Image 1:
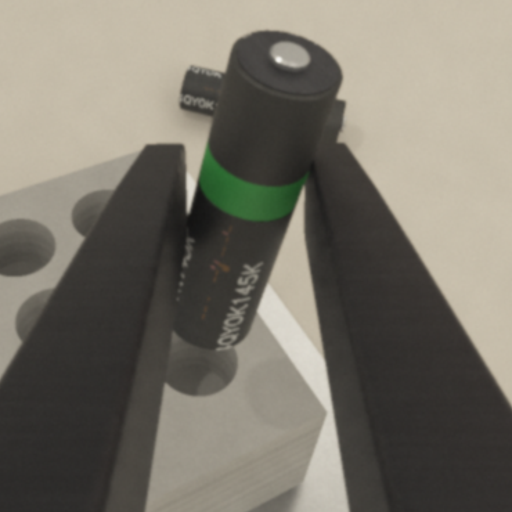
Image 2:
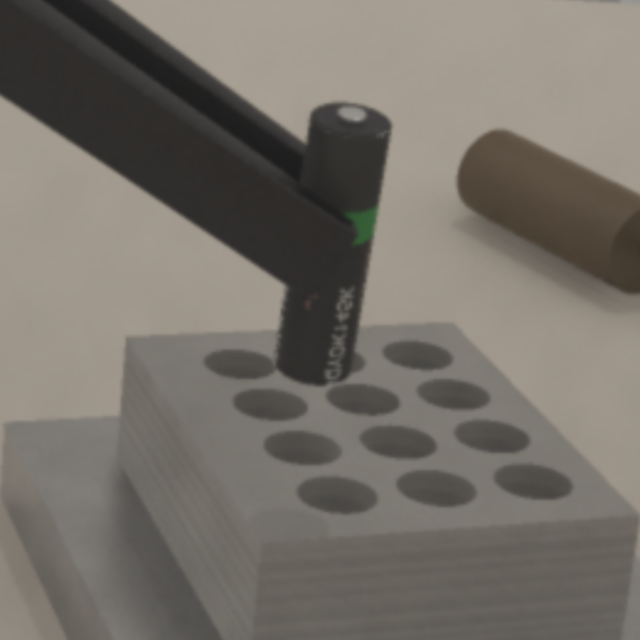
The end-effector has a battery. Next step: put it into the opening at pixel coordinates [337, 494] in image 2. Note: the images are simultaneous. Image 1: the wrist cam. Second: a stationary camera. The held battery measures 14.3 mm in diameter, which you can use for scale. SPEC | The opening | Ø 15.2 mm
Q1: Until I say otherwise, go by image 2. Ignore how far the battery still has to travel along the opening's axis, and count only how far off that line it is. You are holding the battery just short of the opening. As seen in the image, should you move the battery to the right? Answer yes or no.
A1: Yes
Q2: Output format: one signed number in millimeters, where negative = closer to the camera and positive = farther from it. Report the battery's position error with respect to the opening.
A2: 0.8
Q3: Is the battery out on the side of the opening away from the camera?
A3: Yes
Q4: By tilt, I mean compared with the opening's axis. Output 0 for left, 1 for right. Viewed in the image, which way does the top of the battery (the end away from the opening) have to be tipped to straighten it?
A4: 0
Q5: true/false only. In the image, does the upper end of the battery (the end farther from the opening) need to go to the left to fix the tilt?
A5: true
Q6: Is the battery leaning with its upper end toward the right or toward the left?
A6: Its upper end is leaning toward the right.
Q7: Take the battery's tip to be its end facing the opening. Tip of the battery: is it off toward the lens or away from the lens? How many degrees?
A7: Away from the lens, 7°
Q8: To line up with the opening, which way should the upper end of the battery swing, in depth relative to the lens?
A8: Away from the lens
